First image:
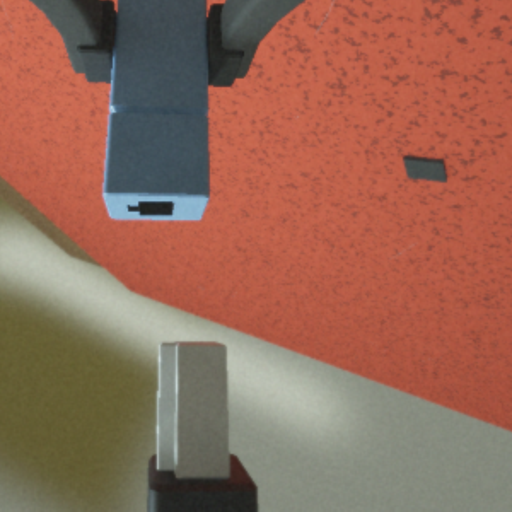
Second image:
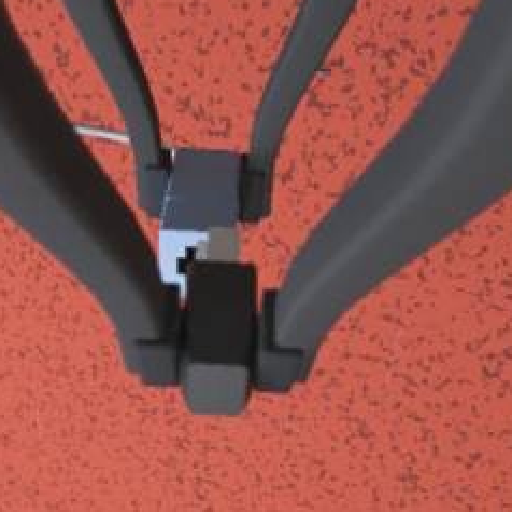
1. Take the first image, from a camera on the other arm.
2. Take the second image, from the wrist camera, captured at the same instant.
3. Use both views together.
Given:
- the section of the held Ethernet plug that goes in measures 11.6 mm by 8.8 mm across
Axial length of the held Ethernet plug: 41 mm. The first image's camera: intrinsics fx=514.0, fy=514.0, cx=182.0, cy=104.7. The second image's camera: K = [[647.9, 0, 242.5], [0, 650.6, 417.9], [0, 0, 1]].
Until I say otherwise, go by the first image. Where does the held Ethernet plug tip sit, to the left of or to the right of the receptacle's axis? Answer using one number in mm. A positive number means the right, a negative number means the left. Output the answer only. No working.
7

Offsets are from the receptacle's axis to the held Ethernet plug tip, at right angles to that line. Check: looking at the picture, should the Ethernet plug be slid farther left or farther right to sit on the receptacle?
Farther left

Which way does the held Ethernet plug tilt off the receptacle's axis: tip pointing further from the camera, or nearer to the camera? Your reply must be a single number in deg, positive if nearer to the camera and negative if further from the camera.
2

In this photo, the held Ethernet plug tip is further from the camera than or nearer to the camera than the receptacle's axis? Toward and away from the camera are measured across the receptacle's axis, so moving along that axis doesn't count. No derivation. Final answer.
Nearer

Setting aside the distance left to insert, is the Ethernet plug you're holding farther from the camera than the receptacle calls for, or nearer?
Nearer

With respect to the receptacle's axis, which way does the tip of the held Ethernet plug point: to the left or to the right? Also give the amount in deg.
0 degrees
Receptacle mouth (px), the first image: (156, 209)
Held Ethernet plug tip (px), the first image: (198, 342)
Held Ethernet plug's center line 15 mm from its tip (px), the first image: (198, 467)
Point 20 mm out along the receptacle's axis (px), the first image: (153, 319)
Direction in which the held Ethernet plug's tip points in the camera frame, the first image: [0.01, -0.92, 0.38]
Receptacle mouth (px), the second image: (198, 267)
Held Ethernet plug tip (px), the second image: (223, 251)
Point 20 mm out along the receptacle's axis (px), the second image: (193, 313)
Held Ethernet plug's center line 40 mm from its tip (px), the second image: (216, 385)
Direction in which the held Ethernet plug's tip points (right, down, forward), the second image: [0.01, -0.74, 0.67]
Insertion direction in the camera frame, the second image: [0.01, -0.71, 0.70]
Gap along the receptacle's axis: 24 mm
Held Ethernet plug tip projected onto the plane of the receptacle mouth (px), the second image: (226, 197)
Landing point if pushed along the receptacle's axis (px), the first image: (197, 181)

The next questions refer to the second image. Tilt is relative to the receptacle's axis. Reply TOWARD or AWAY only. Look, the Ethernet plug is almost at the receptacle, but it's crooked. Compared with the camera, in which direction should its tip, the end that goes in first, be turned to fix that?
AWAY

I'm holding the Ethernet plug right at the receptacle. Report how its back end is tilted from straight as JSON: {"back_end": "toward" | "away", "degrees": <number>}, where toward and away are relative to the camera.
{"back_end": "away", "degrees": 2}
